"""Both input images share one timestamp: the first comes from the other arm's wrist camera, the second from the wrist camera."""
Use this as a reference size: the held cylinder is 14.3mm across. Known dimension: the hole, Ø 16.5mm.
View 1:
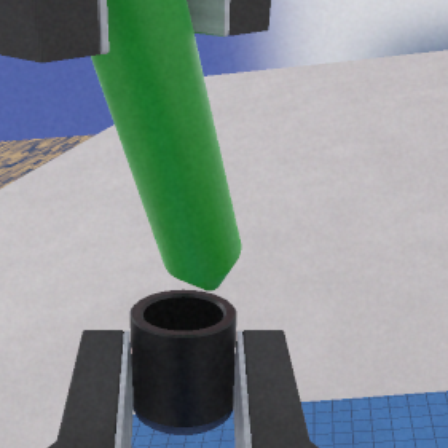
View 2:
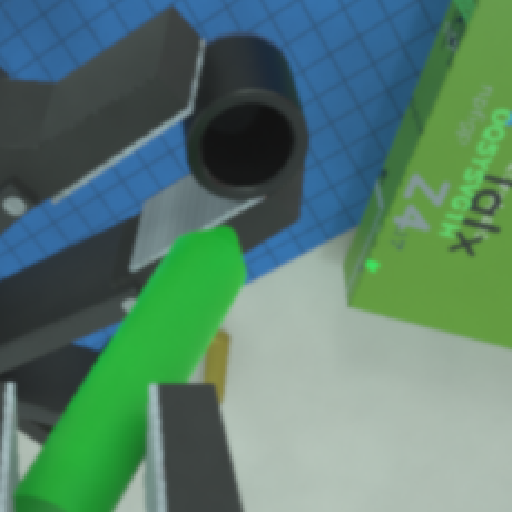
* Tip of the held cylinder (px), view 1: (210,283)
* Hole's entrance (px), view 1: (183,311)
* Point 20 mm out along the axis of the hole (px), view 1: (183,216)
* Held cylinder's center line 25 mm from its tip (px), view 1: (181,181)
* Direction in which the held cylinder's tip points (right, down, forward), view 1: [0.22, 0.54, 0.81]
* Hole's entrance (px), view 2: (247,148)
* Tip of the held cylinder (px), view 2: (226,234)
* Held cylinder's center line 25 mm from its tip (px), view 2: (170,327)
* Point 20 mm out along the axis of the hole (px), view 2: (260,211)
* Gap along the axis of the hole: 10.8 mm
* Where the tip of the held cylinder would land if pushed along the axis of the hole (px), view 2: (221,201)
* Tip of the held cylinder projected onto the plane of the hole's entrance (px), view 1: (209,334)

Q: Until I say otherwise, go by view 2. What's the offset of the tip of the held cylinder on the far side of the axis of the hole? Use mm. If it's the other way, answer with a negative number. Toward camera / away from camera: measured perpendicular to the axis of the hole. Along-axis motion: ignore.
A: 9.5

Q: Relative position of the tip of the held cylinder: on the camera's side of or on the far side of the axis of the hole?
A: Far side

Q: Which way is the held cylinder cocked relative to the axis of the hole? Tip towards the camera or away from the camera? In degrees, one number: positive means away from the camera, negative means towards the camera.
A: -1

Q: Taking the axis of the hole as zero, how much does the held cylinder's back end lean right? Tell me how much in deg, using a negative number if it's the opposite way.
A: -27

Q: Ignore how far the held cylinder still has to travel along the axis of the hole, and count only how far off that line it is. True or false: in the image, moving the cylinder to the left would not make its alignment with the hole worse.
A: False

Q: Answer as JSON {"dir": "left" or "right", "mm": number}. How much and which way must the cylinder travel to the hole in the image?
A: {"dir": "right", "mm": 6.3}

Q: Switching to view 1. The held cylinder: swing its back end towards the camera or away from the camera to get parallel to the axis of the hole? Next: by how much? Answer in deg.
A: 25 deg away

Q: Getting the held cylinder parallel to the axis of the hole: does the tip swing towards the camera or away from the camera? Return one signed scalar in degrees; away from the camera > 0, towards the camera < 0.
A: -25
